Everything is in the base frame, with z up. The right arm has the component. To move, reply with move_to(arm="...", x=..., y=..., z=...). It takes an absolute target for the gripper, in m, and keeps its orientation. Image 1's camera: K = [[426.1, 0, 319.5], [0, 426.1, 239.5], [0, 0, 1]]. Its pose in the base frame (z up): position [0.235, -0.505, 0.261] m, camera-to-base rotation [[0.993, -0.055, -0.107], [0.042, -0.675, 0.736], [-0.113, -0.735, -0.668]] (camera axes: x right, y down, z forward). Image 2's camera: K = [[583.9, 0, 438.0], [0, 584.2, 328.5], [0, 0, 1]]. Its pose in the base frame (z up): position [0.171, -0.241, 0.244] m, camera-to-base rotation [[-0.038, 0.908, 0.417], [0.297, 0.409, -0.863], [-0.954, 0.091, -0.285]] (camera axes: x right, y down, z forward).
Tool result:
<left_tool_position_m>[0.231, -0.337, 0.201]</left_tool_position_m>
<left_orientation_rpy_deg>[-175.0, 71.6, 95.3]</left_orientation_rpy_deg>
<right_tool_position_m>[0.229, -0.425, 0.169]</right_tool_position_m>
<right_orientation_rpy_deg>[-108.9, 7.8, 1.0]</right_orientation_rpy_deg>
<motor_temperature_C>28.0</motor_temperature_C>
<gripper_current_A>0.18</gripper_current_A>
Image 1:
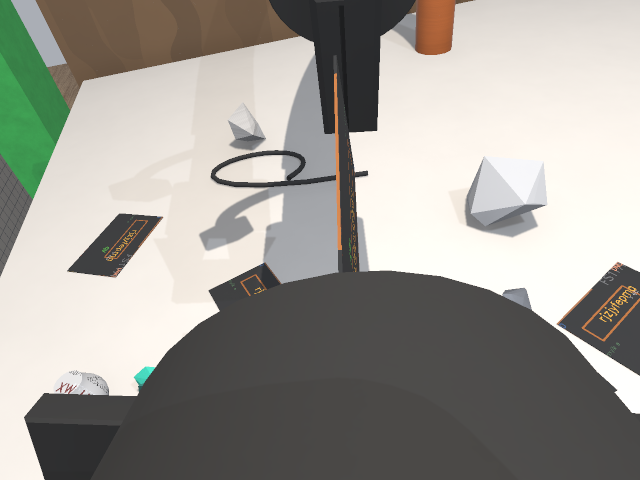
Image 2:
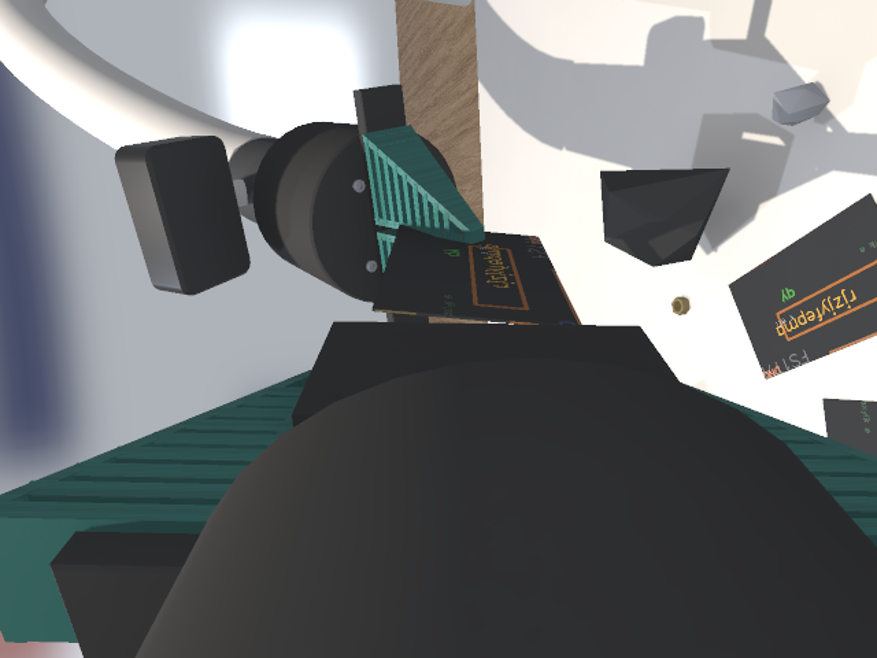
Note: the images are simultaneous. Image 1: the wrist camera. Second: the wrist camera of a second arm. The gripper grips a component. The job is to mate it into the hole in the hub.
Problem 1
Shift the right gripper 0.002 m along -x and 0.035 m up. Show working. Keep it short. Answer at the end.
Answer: Now at [0.229, -0.425, 0.169]
Move by [-0.002, 0.000, 0.035]
x: 0.229 - 0.002 = 0.227
y: -0.425 + 0.000 = -0.425
z: 0.169 + 0.035 = 0.204
=> move_to(arm="right", x=0.227, y=-0.425, z=0.204)
